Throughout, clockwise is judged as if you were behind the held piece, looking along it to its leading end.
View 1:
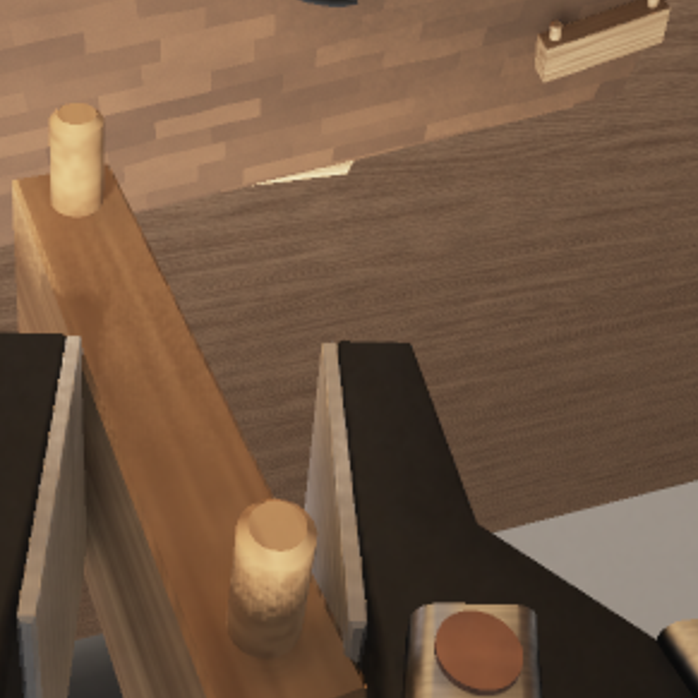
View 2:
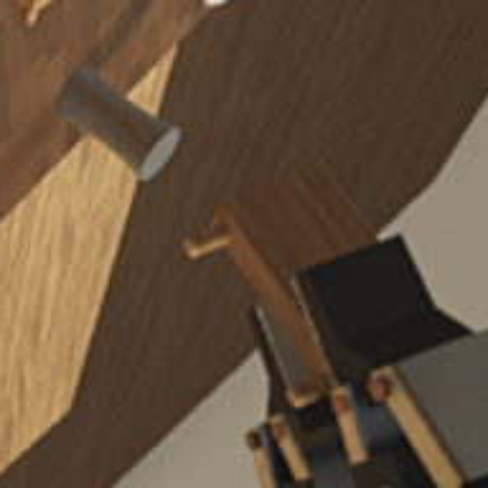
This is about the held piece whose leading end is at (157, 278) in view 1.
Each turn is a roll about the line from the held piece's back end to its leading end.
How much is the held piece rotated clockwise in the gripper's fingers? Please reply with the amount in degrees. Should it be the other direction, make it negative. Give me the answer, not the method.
21
